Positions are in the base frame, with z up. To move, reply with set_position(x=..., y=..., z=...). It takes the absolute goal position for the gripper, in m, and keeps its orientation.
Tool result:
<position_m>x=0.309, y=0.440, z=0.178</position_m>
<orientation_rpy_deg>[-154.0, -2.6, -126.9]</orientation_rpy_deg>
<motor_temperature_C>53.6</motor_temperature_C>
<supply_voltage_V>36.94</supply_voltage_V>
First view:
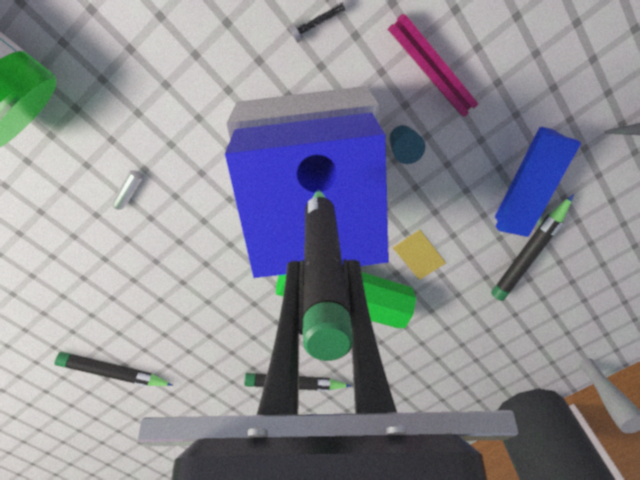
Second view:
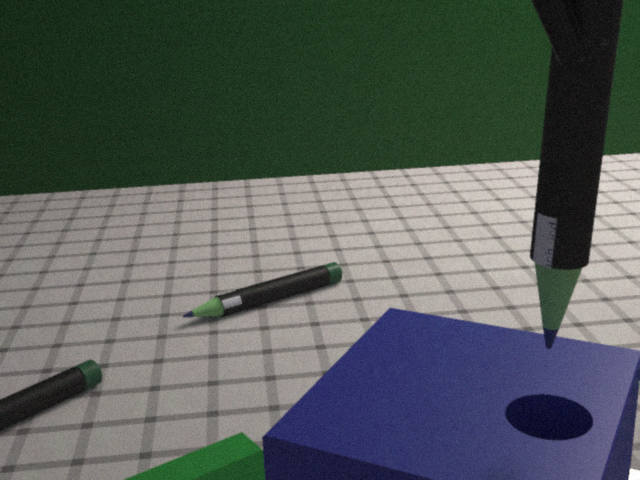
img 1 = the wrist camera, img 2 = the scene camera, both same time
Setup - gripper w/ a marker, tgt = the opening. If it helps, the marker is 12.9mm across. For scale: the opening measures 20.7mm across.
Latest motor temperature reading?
53.6 C
